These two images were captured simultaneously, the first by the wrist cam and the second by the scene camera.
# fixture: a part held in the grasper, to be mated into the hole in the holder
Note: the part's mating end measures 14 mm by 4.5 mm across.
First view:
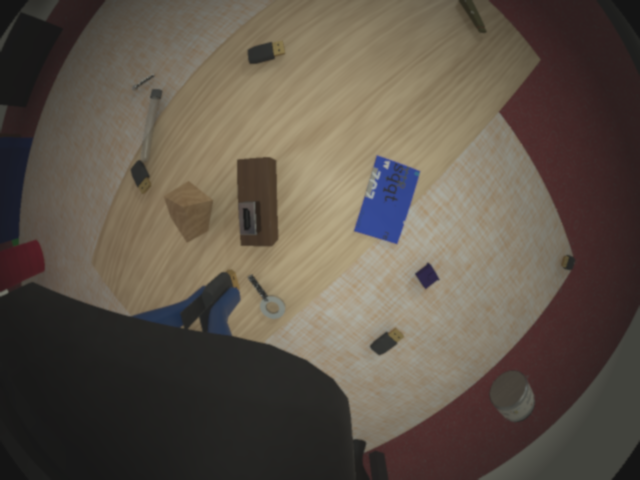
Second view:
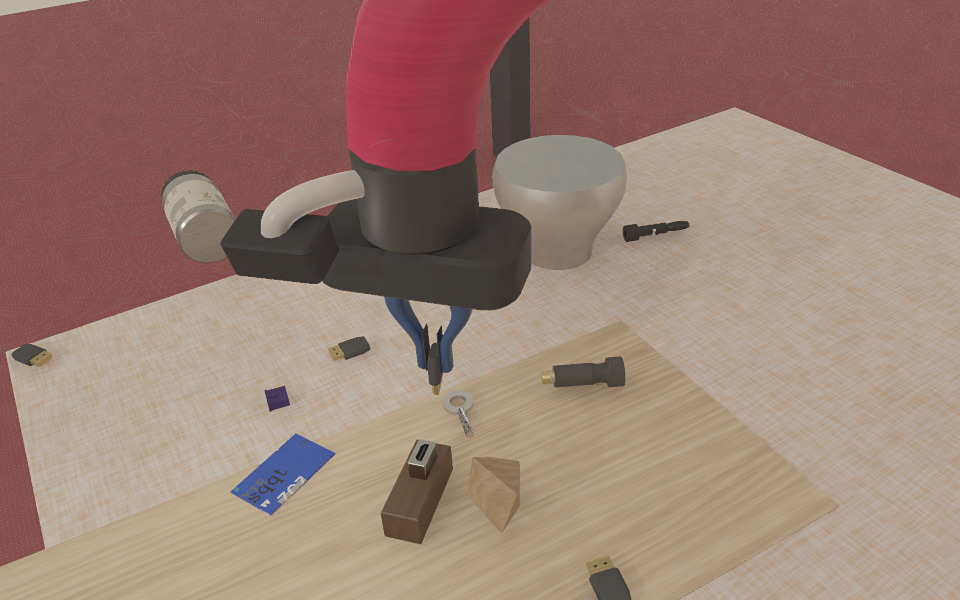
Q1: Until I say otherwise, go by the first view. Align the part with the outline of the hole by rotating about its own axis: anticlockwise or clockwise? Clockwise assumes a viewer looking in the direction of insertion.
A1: clockwise
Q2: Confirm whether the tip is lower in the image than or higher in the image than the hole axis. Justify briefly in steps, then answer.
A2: Tip at (234, 280), hole at (246, 219)
Gap along the axis ≈ 25.9 mm
Pushed straight in, it lands at (248, 265)
Its miss has a component of 47.0 px toward the bottom of the picture
Scale that way ≈ 1.5 px/mm
Offset = 47.0 / 1.5 = 31.3 mm
So: lower
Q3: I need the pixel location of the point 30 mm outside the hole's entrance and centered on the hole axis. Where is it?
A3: (227, 227)
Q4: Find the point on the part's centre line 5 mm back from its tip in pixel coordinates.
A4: (231, 284)
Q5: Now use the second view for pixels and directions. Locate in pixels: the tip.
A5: (437, 387)
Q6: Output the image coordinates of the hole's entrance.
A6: (421, 452)
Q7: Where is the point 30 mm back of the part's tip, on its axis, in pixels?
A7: (434, 350)
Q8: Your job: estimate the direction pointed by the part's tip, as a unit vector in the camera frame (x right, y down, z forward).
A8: [0.02, 0.82, 0.57]
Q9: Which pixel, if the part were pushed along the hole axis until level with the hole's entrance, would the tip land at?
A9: (440, 417)
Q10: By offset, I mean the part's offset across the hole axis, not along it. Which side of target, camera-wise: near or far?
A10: Far.
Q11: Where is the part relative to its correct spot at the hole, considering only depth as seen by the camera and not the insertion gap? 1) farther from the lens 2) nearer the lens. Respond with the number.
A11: 1
